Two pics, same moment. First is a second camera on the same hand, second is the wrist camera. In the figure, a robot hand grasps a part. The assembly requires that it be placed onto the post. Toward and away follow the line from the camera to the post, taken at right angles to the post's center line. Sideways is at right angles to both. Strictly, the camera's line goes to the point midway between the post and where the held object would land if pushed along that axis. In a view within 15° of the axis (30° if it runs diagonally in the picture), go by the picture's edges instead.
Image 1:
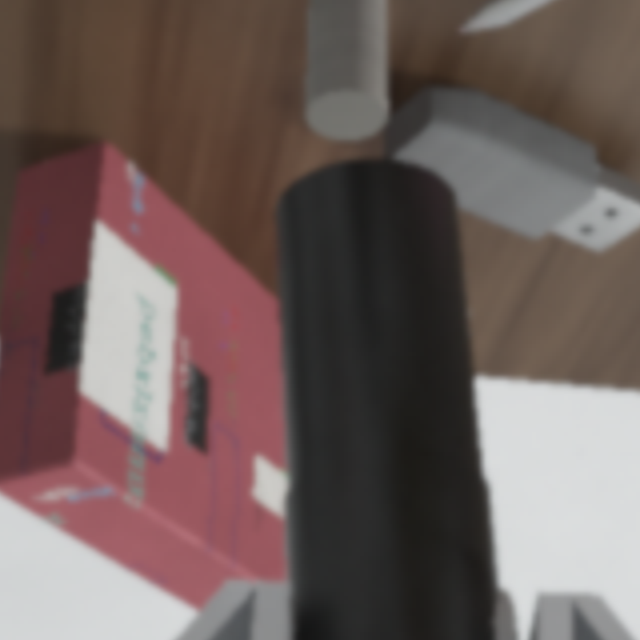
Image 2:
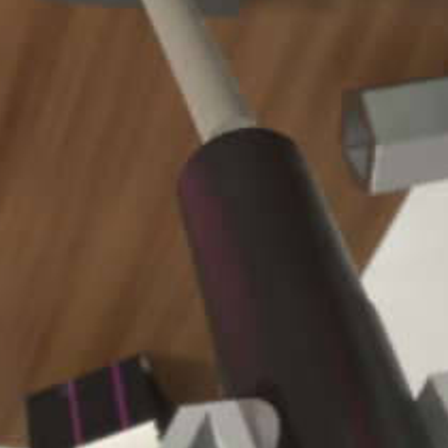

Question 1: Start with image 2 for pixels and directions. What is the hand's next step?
Swing the part's rear end 2.0° to the right and 3.2° further from the camera, pivoting on its leading end. Move the part 1 mm to the right and 1 mm further from the camera. Then push it straight on.
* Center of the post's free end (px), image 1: x=346, y=115
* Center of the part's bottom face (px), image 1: x=366, y=206
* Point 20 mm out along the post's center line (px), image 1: x=344, y=365
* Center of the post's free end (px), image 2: x=234, y=142
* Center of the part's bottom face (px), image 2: x=242, y=183
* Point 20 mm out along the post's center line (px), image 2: x=295, y=281
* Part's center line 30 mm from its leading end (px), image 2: x=327, y=440
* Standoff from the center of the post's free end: 7 mm
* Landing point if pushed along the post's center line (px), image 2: x=222, y=137
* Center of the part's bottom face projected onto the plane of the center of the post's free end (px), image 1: x=366, y=120
